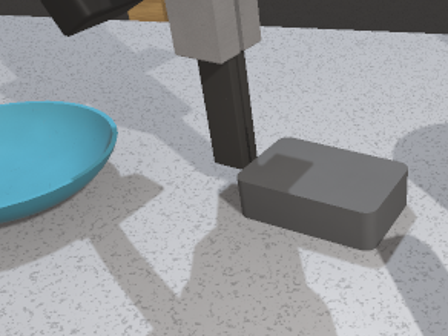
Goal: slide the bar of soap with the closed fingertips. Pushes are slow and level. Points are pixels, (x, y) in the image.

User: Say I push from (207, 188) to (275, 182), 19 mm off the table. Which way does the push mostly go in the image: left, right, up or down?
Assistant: right

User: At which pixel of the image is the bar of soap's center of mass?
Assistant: (324, 190)

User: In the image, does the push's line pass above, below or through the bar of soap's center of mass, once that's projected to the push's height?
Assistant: Through it

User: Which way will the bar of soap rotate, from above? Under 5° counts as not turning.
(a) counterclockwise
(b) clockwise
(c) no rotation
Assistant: c
